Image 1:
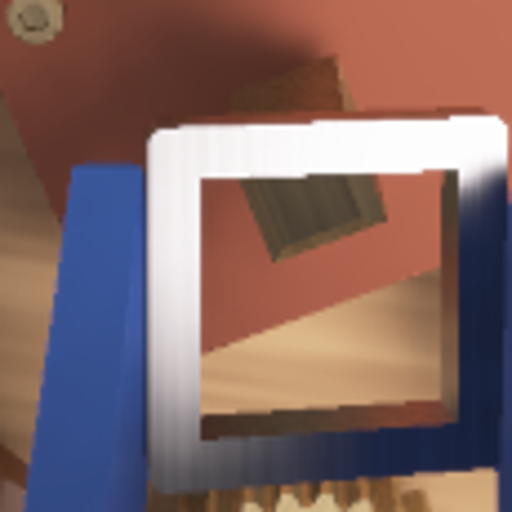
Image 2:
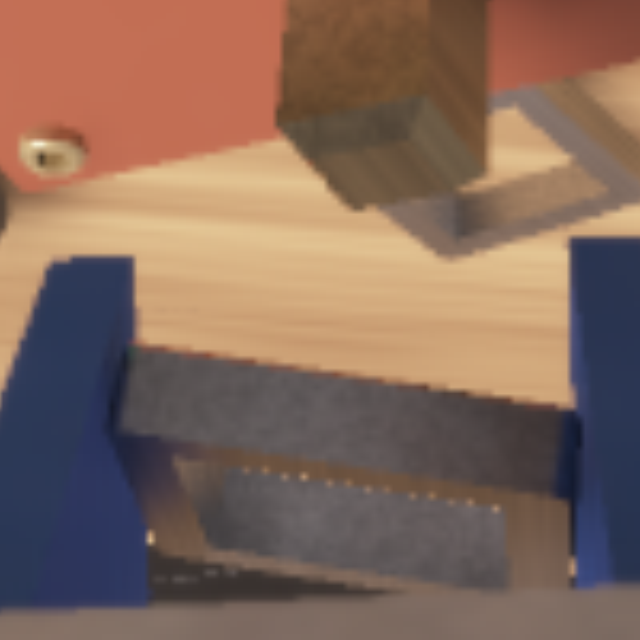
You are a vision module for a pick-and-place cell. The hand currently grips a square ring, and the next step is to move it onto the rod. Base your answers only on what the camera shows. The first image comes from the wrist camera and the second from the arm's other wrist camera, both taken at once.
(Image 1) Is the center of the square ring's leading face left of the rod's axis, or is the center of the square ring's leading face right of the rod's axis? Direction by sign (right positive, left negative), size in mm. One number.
0
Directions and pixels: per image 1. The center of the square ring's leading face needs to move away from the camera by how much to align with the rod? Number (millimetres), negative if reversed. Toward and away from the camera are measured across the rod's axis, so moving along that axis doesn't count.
0
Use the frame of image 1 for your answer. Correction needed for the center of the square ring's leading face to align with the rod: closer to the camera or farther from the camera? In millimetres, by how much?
0 mm
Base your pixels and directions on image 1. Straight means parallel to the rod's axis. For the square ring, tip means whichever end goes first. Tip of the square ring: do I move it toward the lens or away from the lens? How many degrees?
Toward the lens, 7°
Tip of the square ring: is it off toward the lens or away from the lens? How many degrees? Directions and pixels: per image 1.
Away from the lens, 7°
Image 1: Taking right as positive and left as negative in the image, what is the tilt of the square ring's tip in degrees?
-9°
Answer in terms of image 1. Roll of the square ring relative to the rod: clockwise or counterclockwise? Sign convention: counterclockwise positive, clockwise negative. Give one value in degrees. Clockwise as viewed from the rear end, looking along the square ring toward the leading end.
-22
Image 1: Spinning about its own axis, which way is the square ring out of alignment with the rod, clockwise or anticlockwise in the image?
It's out clockwise.
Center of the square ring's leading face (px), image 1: (319, 284)
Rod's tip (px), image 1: (309, 196)
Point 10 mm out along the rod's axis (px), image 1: (313, 249)
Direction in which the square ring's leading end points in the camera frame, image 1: [-0.18, -0.05, 0.98]
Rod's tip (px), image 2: (381, 176)
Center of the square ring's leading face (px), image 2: (364, 443)
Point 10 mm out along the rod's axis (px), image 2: (373, 343)
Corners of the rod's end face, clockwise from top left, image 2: (310, 160), (409, 139), (451, 191), (355, 211)
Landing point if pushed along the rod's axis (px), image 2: (378, 175)
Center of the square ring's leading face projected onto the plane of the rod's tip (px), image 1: (312, 196)
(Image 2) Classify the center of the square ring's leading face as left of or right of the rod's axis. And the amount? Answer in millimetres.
0 mm
